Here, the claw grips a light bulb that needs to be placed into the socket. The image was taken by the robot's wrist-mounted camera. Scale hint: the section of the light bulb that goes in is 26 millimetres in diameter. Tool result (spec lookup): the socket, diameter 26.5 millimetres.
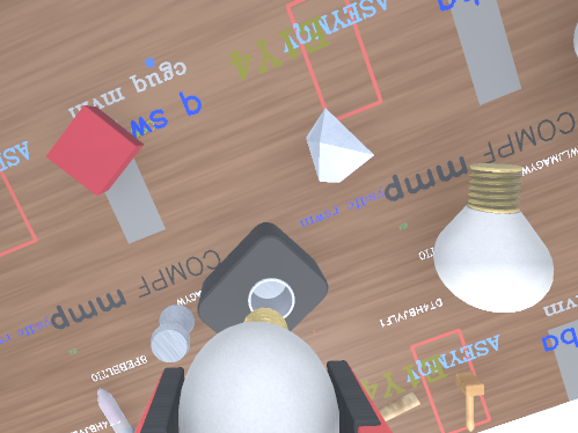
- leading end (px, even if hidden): [265, 329]
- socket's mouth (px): [271, 300]
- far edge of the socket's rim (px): [274, 319]
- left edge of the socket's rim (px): [250, 303]
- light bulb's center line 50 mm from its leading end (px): [259, 390]
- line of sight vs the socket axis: 30°
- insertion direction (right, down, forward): [0.00, -0.13, 0.99]
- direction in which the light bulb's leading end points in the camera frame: [0.14, 0.00, 0.99]
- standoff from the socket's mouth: 25.7 mm
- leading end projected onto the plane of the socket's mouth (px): [262, 304]
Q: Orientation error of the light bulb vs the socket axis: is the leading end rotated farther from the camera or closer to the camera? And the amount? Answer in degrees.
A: farther, 9°
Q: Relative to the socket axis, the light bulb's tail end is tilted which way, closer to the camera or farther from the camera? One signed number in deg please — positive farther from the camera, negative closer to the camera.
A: -9
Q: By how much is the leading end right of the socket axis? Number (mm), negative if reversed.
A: -6.3
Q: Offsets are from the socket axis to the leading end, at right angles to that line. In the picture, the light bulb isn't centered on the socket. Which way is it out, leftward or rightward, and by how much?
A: Leftward, 6.3 mm
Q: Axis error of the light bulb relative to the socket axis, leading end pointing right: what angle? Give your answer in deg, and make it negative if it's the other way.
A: 6
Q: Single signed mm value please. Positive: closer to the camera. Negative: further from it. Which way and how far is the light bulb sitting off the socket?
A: -1.5
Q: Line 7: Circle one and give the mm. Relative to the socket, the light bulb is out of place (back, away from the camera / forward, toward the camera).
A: Back, away from the camera, 1.5 mm
